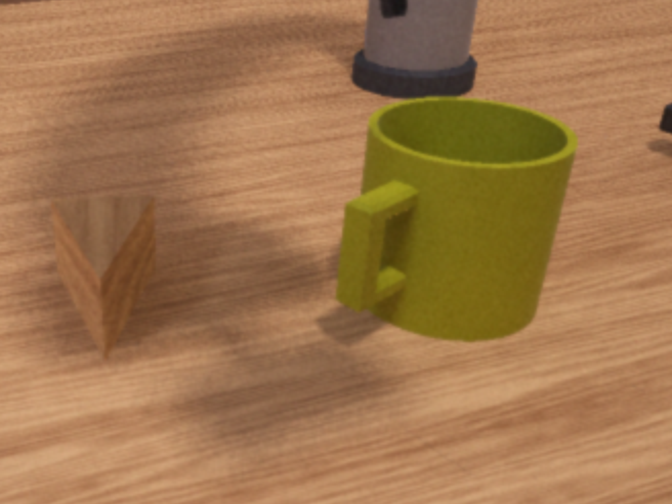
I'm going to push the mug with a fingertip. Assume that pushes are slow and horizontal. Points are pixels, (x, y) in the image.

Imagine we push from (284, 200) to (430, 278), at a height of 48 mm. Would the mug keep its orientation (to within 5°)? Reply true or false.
false
